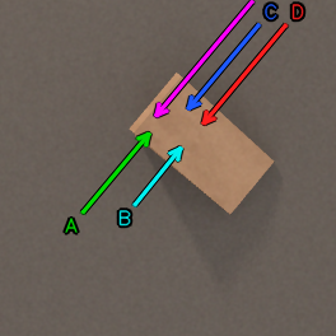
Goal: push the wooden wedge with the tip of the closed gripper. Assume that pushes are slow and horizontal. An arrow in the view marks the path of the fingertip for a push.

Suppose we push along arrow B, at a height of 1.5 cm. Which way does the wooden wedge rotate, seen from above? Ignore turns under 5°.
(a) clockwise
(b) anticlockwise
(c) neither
c
